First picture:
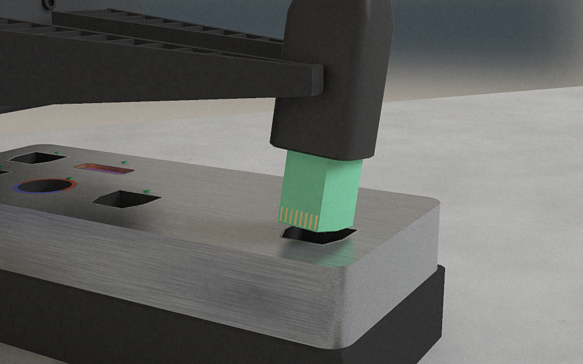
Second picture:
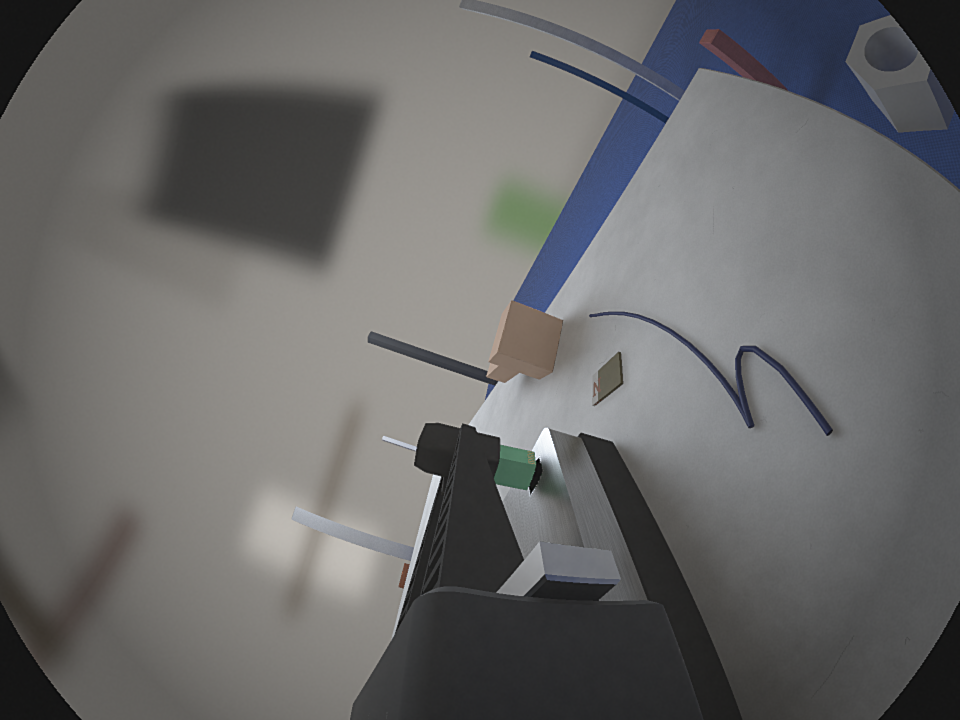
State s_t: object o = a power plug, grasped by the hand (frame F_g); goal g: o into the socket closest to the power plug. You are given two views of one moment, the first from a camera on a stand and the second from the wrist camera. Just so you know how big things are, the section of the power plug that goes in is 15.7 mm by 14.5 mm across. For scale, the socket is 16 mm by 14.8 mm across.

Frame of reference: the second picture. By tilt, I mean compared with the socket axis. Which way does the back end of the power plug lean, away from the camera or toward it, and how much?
Away from the camera, 8 degrees.
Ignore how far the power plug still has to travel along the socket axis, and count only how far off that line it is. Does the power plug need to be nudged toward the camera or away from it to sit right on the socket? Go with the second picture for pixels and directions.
Away from it
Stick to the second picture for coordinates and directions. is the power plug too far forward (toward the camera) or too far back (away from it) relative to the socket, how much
too far forward, 1.5 mm
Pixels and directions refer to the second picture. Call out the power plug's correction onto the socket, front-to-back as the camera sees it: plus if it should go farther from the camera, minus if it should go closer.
+1.5 mm
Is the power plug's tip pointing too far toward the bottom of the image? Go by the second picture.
No
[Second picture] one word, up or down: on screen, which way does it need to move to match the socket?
down
